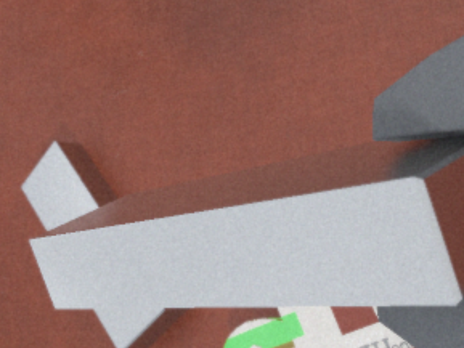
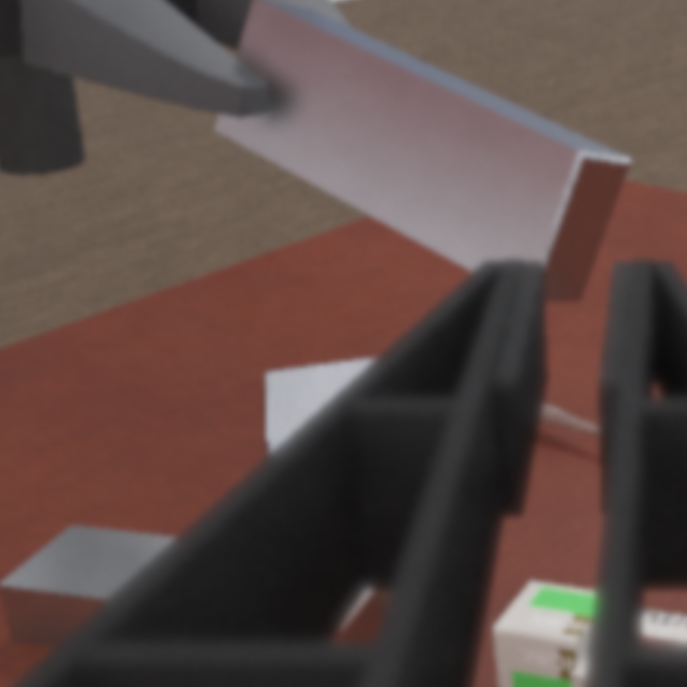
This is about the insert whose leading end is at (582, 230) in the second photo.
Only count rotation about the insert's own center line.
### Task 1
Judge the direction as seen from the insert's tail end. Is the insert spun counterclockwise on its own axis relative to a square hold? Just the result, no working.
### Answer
yes

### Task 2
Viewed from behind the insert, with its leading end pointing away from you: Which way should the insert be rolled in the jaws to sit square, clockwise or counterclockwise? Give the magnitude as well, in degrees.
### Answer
clockwise, 20°

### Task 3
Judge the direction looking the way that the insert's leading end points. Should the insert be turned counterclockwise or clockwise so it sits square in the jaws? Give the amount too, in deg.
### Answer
clockwise, 20°

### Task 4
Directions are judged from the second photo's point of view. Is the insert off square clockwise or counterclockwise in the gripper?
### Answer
clockwise
